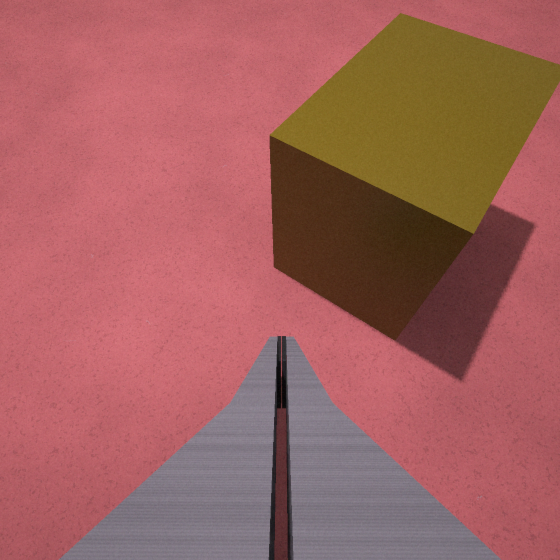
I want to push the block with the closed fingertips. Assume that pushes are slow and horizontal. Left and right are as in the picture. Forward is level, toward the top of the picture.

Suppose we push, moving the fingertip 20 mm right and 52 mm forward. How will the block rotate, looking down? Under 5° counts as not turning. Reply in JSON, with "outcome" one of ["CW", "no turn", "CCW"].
{"outcome": "CW"}

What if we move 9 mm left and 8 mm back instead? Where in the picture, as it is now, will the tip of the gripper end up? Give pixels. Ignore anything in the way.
(252, 382)

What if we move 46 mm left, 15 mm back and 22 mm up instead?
(104, 386)

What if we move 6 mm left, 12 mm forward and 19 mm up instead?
(260, 299)
